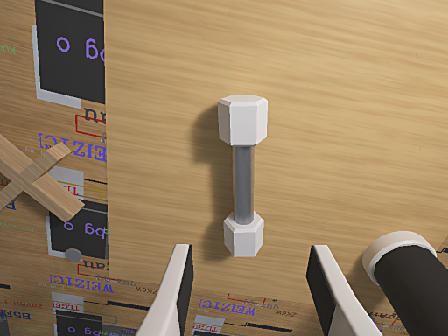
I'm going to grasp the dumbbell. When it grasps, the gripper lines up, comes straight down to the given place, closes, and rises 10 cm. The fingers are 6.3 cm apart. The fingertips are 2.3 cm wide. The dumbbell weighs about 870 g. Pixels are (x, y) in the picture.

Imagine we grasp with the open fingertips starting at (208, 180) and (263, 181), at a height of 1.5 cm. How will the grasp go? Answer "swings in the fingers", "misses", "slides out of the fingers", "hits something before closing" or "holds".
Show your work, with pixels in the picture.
Way in: clear.
The fingers overlap it by 1.8 cm from their tips.
Width at the pads: 2.4 cm
Once gripped, the pads press on it head-on.
Weight: about 870 g
Center of mass: (243, 182), 0.2 cm horizontally from the middle of where it's gripped
The pads can hold that.
Answer: holds
